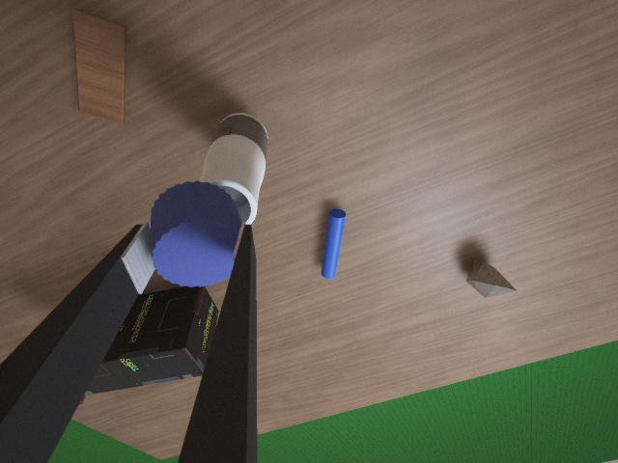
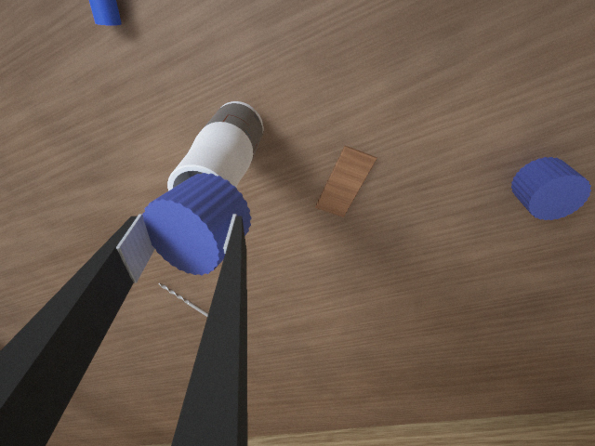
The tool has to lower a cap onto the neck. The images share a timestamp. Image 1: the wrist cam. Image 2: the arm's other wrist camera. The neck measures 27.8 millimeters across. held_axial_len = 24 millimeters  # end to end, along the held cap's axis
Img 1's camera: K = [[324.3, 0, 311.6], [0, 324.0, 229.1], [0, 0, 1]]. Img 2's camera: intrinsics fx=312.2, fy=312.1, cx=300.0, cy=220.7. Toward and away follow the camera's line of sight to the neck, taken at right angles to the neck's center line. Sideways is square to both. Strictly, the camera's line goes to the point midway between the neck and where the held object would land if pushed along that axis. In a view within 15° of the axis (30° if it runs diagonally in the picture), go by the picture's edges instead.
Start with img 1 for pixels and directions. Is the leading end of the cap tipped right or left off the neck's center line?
Left
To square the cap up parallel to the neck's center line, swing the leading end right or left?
Right
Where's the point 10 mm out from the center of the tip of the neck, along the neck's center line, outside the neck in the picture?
(220, 222)
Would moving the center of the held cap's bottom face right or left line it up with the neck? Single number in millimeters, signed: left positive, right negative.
-10.1
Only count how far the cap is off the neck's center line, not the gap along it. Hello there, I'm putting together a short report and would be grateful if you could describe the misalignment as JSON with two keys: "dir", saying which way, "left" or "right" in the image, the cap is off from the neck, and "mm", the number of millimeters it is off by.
{"dir": "left", "mm": 10.1}
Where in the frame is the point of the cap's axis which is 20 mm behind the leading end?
(201, 248)
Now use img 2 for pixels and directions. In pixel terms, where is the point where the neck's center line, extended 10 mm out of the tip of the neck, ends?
(190, 206)
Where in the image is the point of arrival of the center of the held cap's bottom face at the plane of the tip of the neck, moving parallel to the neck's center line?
(221, 198)
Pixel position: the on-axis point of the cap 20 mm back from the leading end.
(186, 234)
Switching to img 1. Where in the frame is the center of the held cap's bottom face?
(195, 215)
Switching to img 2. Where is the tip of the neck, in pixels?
(198, 193)
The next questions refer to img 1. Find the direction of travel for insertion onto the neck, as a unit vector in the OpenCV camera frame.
[-0.07, -0.61, 0.79]
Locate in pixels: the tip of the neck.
(224, 208)
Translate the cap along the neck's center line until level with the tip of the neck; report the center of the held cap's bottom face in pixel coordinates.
(199, 205)
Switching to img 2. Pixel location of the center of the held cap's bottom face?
(216, 209)
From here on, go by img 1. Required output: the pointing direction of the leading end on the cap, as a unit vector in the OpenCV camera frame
[-0.36, -0.63, 0.69]
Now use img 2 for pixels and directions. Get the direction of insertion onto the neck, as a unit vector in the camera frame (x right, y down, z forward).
[0.07, -0.61, 0.79]
